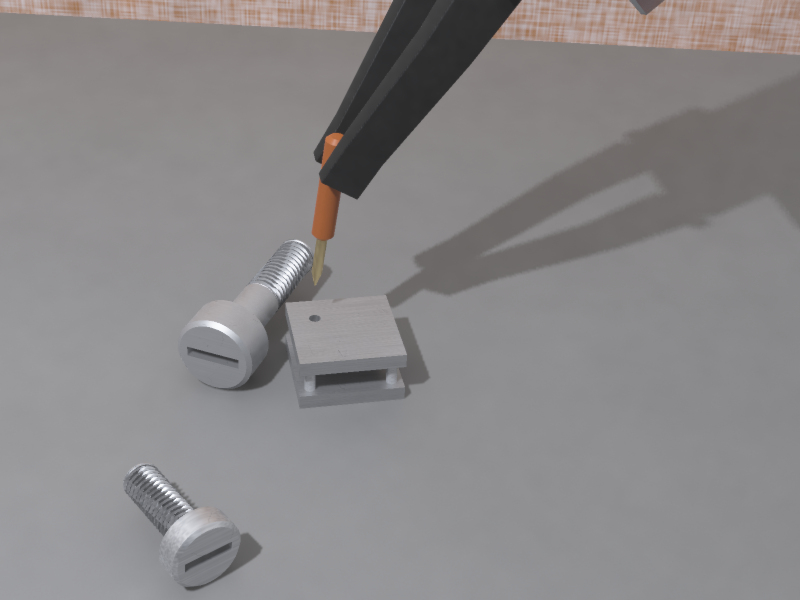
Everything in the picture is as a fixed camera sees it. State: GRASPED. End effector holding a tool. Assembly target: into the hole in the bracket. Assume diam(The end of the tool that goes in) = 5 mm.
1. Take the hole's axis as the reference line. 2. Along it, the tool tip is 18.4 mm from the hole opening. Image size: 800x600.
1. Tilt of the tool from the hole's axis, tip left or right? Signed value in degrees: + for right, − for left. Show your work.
Tip at [314, 285]
50 mm back along its center line: [329, 193]
If it were straight, that would be at [315, 191]
The difference has a component of 13.2 px right
At about 2.26 px/mm, that's 13.2 / 2.26 = 5.8 mm
Its rear end leans asin(5.8 / 50) = 7° that way, so its tip points left
Final answer: -7
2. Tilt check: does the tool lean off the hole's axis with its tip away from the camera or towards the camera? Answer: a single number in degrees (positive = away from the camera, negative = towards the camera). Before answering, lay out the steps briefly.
If it were straight, the tool would be seen about 57° from end-on
It's seen about 56° from end-on
Its rear end leans 57 - 56 = 1° towards the camera, so its tip points away from the camera
Final answer: 1
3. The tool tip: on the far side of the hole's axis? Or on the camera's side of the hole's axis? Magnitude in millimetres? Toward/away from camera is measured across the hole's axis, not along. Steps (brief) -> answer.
Tip at [314, 285], hole at [314, 318]
Gap along the axis ≈ 18.4 mm
Pushed straight in, it lands at [314, 317]
Its miss has a component of 0.7 px away from the camera
Scale that way ≈ 1.21 px/mm
Offset = 0.7 / 1.21 = 0.6 mm
Final answer: far side, 0.6 mm
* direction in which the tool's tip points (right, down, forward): [-0.16, 0.81, 0.56]
